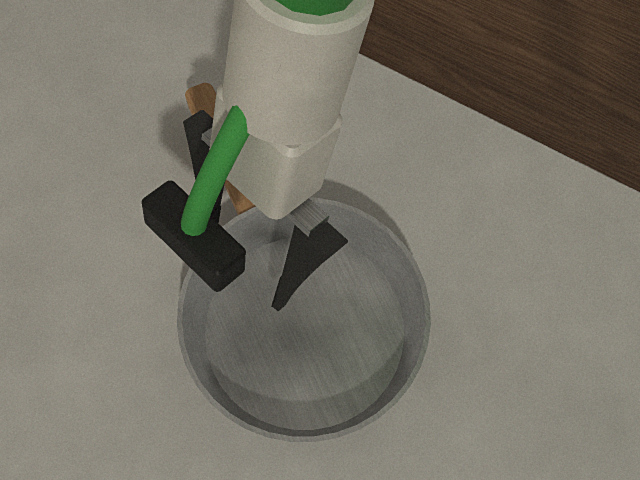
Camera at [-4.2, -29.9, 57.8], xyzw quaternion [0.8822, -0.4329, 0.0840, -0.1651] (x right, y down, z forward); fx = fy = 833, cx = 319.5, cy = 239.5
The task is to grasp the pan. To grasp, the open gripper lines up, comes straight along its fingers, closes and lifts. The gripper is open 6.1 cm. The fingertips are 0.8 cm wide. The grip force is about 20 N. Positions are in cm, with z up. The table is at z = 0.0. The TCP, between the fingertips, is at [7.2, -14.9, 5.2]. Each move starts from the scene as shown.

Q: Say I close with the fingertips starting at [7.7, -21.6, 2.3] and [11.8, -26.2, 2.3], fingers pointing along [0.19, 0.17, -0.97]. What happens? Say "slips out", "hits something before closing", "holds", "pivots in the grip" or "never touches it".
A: hits something before closing

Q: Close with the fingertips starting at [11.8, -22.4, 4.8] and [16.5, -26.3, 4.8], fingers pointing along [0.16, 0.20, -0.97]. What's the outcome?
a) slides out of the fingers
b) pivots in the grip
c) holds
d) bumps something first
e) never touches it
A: e

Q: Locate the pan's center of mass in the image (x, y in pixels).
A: [300, 316]
